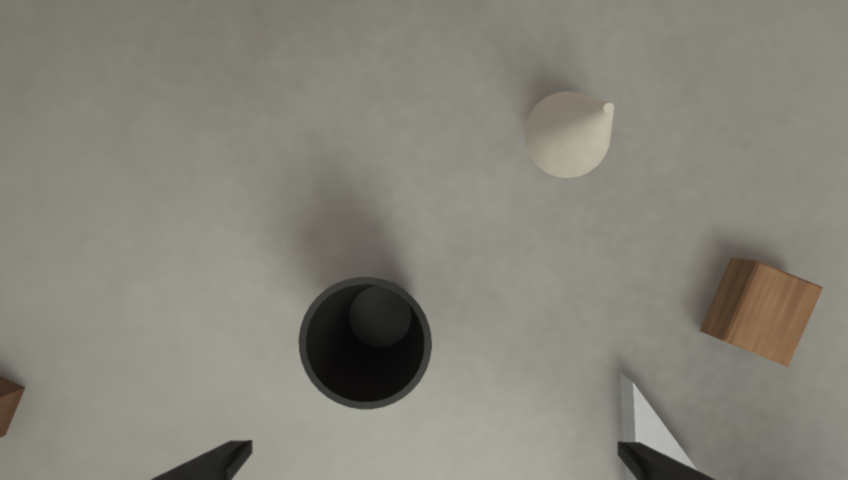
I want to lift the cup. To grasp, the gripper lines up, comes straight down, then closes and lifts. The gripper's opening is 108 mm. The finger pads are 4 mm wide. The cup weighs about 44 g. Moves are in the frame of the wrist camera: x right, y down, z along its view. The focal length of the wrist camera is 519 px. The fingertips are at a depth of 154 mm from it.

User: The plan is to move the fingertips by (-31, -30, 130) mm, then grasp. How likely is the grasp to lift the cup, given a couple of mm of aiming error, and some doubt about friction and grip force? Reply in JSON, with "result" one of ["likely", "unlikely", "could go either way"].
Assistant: {"result": "likely"}

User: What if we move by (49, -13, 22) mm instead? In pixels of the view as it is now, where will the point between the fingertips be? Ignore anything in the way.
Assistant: (576, 383)

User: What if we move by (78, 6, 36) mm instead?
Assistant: (645, 423)

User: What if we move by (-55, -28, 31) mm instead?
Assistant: (278, 334)
